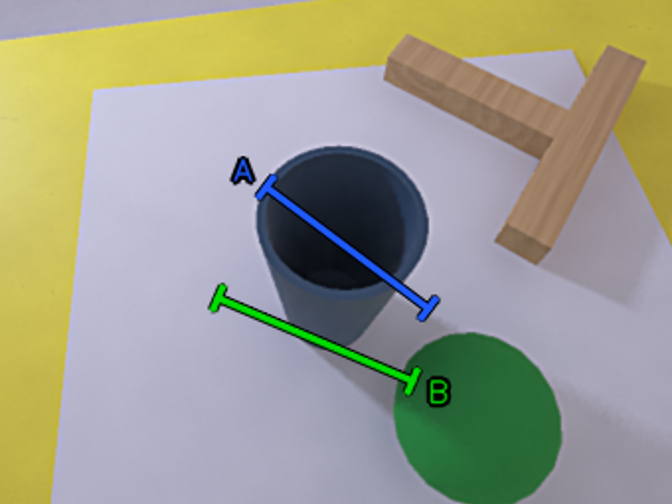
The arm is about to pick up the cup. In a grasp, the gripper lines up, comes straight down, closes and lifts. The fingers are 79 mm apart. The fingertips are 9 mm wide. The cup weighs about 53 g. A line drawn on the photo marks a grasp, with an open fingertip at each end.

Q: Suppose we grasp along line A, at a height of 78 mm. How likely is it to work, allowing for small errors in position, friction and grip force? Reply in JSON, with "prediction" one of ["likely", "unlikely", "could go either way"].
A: {"prediction": "likely"}
